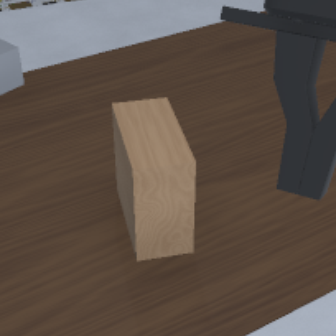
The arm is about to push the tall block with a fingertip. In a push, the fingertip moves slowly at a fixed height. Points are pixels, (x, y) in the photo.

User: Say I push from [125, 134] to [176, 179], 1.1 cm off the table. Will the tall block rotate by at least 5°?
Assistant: Yes
